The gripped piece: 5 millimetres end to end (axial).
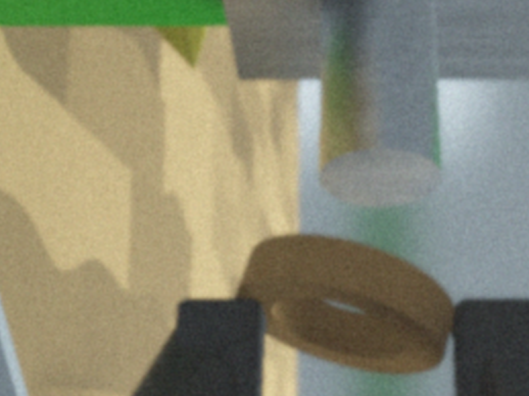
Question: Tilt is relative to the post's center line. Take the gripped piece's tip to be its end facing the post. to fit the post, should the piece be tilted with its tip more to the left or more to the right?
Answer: left

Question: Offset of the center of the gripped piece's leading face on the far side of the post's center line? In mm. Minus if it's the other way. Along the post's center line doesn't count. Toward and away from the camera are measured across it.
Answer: 1.8

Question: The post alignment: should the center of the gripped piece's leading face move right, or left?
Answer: right

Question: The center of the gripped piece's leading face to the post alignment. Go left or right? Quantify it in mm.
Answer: right, 3.1 mm

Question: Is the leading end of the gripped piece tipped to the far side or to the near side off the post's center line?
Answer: far side

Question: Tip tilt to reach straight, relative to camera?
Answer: 2° toward the camera.
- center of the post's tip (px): (380, 179)
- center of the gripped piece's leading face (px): (351, 285)
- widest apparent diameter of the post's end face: 124 px
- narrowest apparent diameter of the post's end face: 57 px
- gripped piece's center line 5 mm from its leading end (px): (338, 328)
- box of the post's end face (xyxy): [318, 148, 442, 206]
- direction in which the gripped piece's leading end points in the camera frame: [0.27, -0.85, 0.45]
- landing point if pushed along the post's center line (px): (352, 186)
